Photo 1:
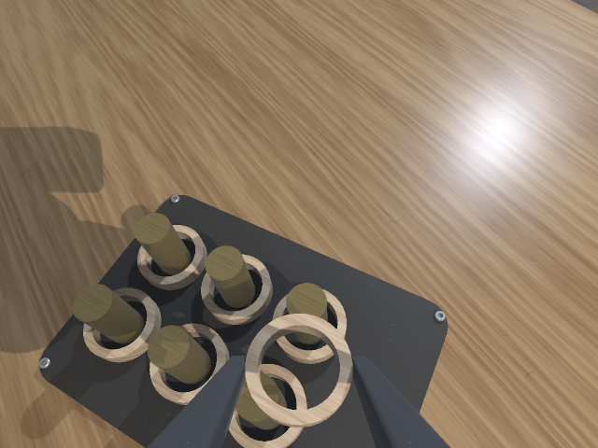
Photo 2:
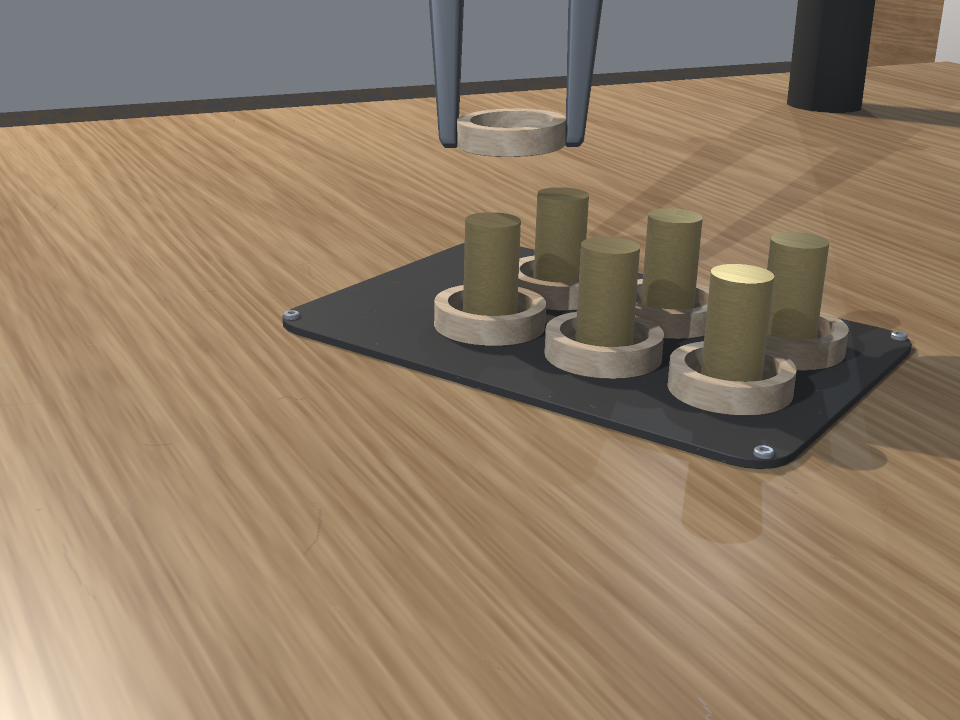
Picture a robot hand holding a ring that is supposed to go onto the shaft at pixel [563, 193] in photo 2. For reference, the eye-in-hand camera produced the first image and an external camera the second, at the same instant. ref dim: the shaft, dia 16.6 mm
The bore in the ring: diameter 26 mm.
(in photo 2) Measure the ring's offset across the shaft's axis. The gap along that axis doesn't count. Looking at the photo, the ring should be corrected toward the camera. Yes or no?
No

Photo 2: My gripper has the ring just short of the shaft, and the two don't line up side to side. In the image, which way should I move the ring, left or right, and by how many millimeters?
Right, 17 mm

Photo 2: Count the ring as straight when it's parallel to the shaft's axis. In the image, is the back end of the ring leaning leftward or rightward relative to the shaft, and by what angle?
Leftward, 3°
